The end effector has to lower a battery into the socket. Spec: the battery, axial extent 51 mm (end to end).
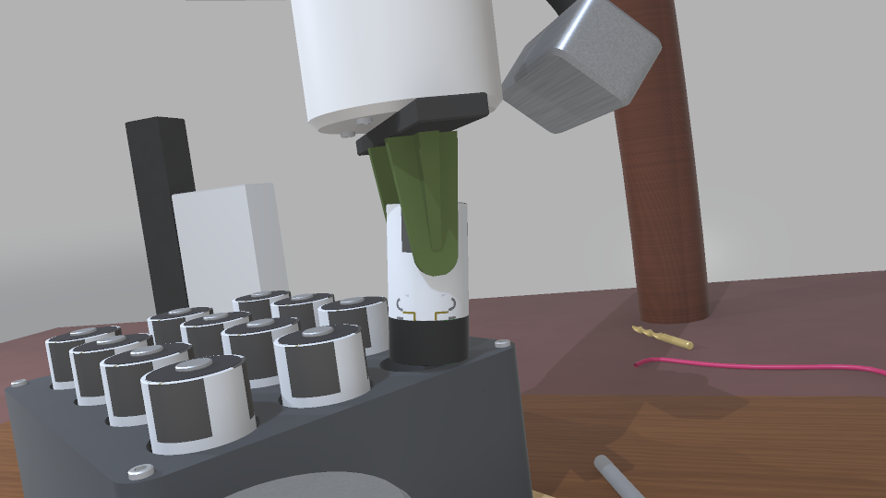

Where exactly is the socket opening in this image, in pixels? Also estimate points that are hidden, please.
(421, 359)

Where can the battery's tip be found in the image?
(429, 357)

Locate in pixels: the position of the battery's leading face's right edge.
(469, 356)

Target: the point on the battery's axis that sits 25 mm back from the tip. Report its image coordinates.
(428, 280)

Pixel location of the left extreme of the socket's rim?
(379, 364)

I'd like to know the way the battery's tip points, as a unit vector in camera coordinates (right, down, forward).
[0.02, 1.00, 0.05]

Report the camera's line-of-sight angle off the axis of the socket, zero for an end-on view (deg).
76°

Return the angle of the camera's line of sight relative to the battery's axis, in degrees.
78°

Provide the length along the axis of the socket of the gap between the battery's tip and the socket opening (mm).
1.7 mm

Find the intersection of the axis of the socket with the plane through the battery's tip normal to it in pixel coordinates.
(421, 354)

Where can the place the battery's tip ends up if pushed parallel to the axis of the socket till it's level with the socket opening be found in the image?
(430, 362)

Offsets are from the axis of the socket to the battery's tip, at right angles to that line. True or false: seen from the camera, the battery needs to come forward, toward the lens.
False

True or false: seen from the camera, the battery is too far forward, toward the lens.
True

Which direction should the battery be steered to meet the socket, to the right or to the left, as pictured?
It should be steered to the left.

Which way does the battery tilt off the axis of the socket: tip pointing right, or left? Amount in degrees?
Left, 6°

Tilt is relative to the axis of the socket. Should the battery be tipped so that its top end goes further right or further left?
left
